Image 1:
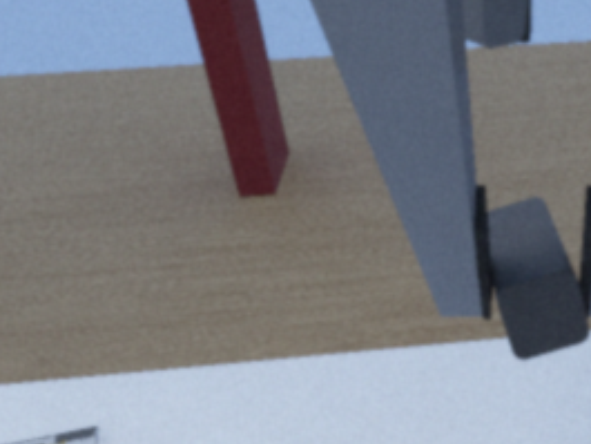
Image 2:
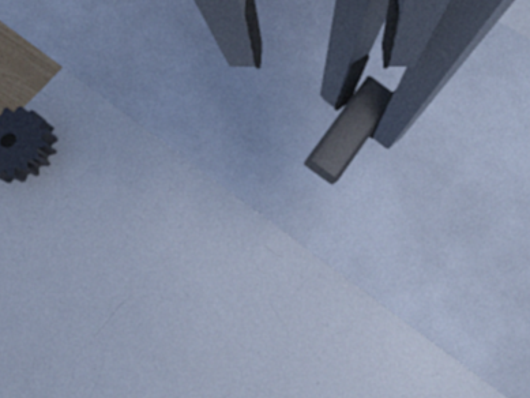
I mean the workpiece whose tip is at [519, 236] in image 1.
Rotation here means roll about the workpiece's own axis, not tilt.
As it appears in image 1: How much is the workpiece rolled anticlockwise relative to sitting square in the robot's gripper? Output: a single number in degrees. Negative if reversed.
15

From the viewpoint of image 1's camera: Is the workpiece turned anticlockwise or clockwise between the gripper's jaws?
anticlockwise

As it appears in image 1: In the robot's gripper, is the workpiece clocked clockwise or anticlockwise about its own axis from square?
anticlockwise

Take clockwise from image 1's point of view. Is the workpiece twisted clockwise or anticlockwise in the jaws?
anticlockwise
